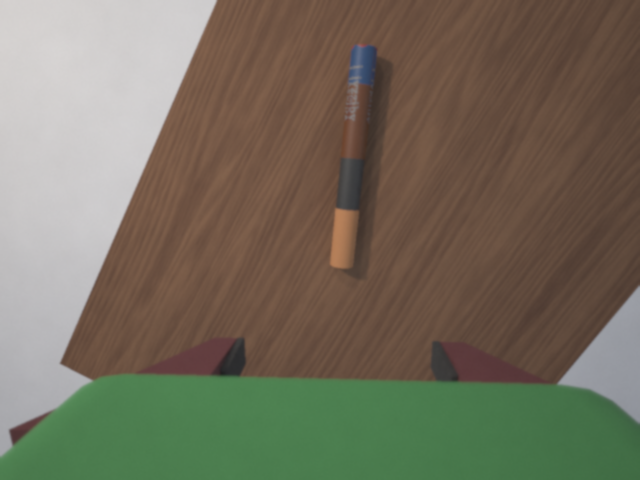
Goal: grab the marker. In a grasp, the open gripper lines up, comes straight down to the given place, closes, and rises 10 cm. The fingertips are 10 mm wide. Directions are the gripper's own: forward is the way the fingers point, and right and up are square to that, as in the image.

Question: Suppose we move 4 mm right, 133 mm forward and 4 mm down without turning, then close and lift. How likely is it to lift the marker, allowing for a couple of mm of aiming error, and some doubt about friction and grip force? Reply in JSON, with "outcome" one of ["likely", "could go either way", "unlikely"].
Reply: {"outcome": "could go either way"}
